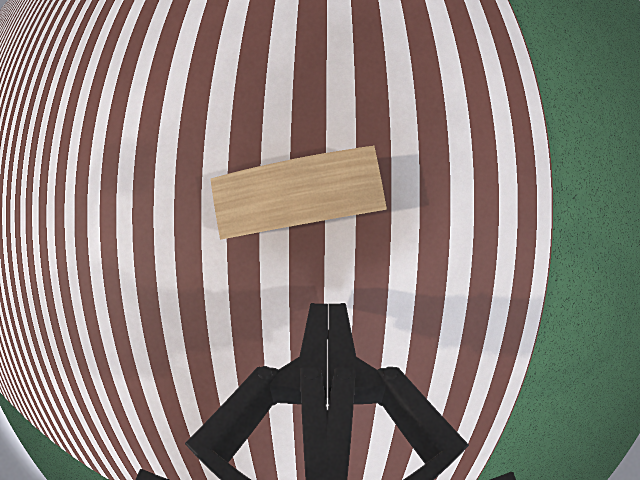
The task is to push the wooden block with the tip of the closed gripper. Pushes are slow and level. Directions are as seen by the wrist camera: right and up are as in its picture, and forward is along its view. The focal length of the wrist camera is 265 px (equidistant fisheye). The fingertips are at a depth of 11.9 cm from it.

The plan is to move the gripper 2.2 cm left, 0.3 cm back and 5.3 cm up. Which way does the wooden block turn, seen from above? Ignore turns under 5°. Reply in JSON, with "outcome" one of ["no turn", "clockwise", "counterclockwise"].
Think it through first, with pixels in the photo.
The push goes from (328, 312) to (278, 196).
In the photo, it goes mostly up.
The center of mass is at (298, 194).
The push's line passes left of the center of mass.
Pushing up, left of the center of mass, turns it clockwise.
Answer: {"outcome": "clockwise"}
